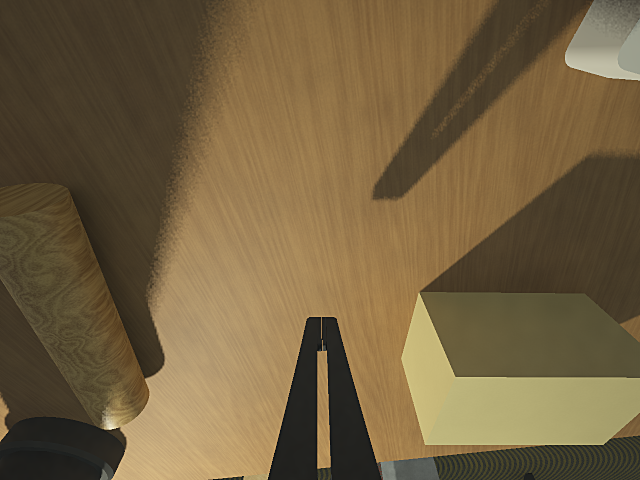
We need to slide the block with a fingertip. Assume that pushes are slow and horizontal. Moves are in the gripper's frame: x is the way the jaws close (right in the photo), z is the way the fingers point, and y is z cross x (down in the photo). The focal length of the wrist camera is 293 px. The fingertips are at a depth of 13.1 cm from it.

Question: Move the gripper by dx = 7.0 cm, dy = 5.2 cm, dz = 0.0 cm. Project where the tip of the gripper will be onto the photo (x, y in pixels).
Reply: (451, 385)

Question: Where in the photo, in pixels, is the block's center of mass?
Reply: (508, 366)

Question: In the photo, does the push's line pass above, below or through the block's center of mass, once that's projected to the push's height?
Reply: Below it

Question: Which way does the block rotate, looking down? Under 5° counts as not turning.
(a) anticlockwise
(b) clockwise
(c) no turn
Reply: a

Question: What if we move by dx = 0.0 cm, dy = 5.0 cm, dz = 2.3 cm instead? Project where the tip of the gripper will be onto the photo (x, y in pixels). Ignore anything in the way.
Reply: (322, 348)
